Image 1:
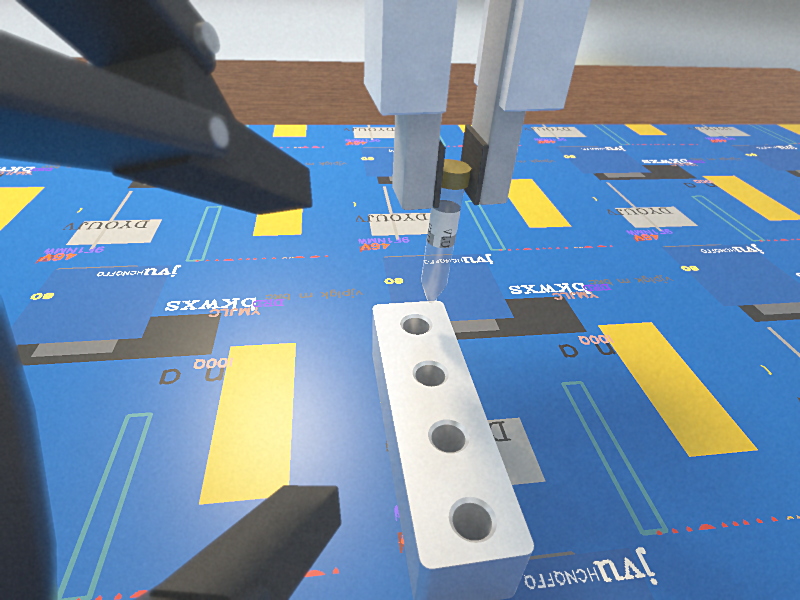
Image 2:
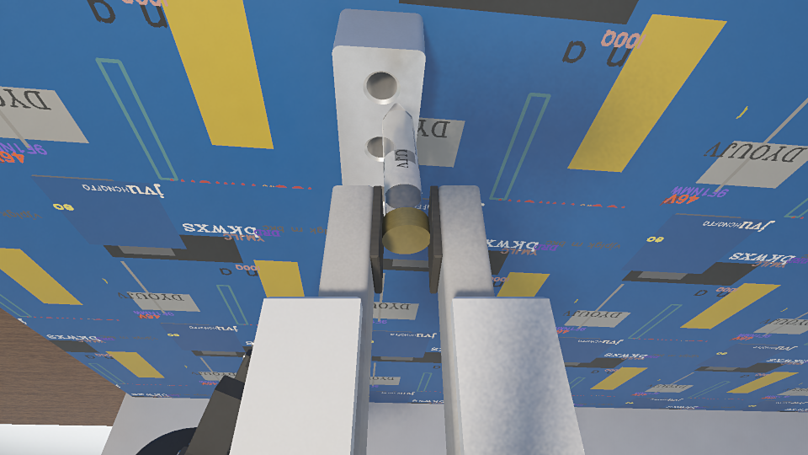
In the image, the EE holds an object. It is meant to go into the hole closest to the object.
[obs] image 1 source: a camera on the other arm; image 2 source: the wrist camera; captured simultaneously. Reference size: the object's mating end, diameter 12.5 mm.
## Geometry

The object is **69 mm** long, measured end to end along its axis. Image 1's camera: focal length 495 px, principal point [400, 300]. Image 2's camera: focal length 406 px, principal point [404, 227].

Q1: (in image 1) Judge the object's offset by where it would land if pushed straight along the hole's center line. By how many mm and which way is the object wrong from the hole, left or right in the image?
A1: 6.1 mm right
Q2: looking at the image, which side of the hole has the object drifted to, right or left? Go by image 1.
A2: right
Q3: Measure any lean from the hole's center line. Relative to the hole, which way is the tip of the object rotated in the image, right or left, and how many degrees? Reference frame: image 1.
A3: Left, 3 degrees
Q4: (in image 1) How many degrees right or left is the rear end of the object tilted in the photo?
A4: 3° right.
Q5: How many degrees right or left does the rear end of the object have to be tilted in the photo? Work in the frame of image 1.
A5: 3° left.
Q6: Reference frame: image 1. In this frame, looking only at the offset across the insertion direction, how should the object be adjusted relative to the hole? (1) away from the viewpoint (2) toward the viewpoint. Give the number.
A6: 2
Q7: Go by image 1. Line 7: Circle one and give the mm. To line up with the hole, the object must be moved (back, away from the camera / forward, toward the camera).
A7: Forward, toward the camera, 2.2 mm
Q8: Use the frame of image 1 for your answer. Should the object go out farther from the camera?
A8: No
